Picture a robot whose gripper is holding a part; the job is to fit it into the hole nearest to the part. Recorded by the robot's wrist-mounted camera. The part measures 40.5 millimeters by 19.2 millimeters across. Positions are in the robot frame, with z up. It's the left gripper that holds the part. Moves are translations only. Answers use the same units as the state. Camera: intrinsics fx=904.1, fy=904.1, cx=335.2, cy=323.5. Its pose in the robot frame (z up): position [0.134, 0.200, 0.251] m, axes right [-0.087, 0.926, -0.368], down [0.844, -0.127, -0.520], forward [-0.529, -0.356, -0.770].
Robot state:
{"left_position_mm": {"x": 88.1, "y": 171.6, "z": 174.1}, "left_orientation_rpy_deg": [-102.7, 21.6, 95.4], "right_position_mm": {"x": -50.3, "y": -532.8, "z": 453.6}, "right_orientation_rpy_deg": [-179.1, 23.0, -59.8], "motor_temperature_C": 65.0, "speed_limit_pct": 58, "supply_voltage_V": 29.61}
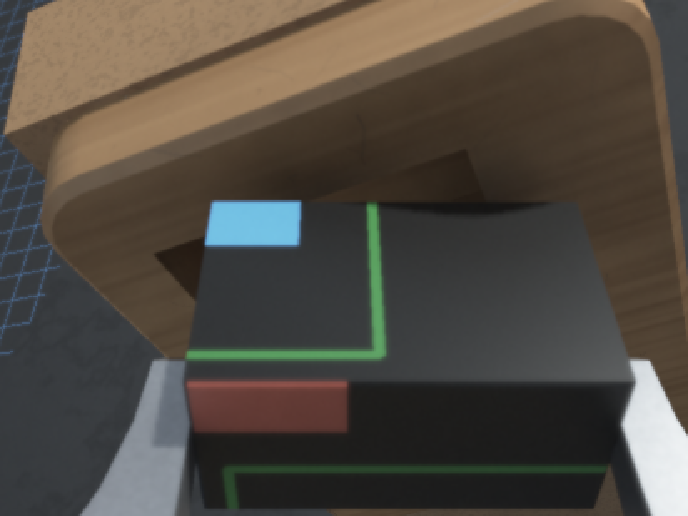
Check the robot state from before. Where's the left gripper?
{"x": 88.1, "y": 171.6, "z": 174.1}
